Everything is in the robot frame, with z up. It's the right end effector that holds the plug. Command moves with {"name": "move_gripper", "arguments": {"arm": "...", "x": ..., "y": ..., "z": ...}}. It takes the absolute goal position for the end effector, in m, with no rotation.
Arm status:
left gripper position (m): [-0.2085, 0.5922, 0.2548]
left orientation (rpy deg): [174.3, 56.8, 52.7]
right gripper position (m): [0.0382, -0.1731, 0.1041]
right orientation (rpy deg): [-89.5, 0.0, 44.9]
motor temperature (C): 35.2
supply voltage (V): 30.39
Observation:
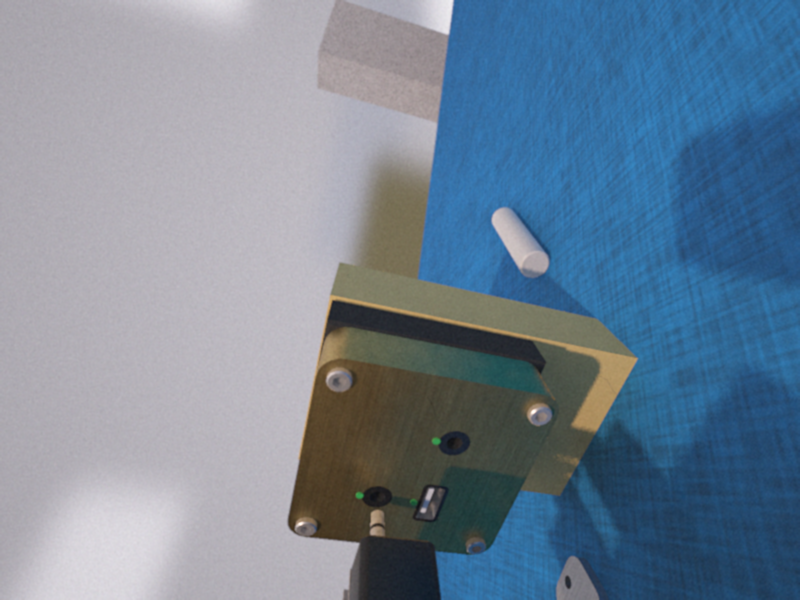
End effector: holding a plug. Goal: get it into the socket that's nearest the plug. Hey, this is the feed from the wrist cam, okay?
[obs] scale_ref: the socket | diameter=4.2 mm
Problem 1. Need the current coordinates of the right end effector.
[0.0382, -0.1731, 0.1041]
